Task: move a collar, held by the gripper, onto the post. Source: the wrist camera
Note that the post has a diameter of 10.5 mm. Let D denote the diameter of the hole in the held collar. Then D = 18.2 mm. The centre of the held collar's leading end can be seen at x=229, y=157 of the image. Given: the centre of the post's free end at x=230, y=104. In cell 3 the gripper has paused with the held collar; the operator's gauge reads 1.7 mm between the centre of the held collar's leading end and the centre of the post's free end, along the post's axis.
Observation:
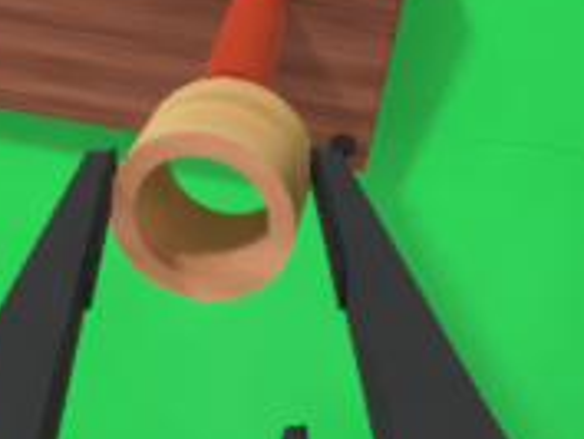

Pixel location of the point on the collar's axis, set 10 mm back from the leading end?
x=214, y=189

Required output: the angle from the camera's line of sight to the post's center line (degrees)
20

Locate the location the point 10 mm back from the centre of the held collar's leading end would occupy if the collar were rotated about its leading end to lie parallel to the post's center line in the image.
x=221, y=185

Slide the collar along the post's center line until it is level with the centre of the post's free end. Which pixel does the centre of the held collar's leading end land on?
x=230, y=153

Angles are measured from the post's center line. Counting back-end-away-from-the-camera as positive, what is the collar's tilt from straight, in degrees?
5 degrees

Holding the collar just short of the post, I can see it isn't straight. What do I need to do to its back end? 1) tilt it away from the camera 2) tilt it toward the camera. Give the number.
2

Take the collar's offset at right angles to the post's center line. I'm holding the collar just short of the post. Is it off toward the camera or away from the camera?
It's off away from the camera.

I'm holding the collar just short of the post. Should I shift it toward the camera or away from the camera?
I should shift it toward the camera.

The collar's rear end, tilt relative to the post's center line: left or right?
left

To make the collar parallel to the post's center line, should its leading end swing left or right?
left
